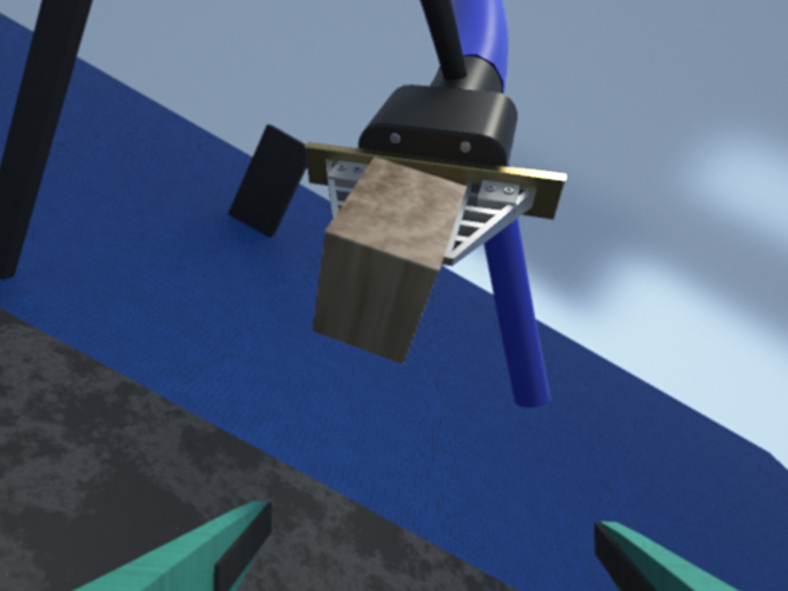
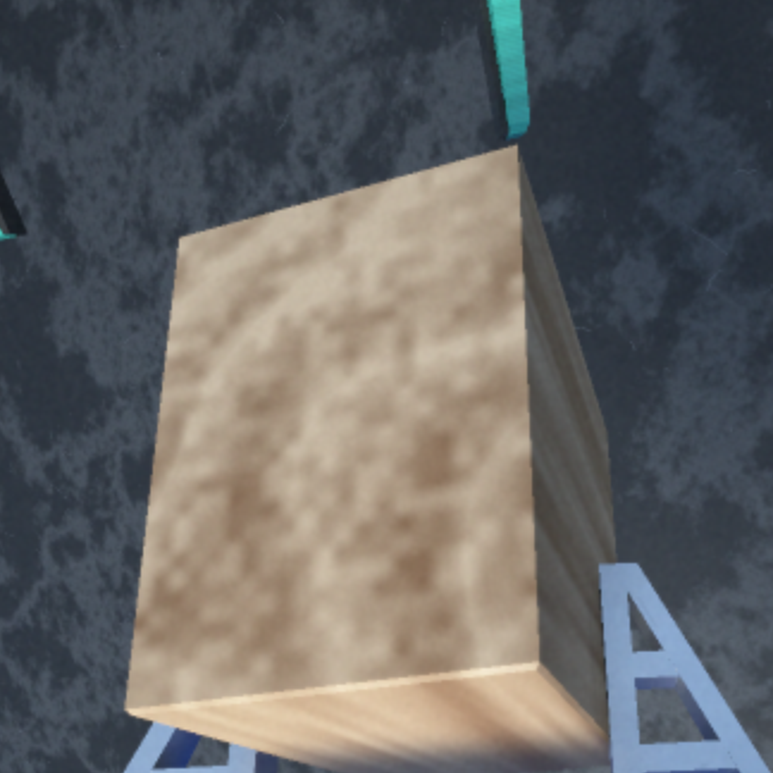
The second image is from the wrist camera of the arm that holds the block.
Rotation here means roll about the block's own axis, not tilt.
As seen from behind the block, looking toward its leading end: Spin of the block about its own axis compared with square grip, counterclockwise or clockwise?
Counterclockwise
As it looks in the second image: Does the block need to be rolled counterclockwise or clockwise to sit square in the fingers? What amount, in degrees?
Clockwise, 11 degrees
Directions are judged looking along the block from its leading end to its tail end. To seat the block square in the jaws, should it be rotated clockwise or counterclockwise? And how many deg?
Counterclockwise, 11 degrees
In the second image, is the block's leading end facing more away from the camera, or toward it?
Away
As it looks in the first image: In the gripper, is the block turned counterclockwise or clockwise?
Clockwise
